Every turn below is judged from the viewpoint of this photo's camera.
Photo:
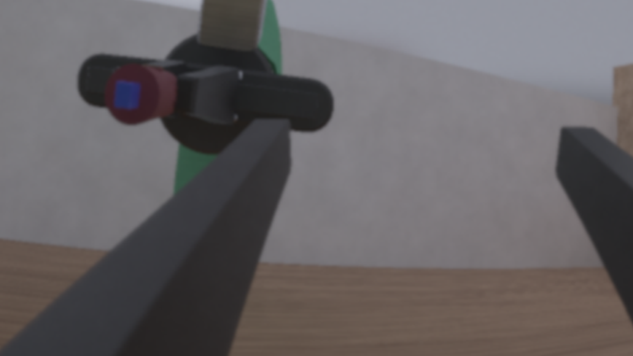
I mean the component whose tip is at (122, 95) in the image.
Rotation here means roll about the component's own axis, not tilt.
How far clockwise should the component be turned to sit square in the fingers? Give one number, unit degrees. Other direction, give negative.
+1
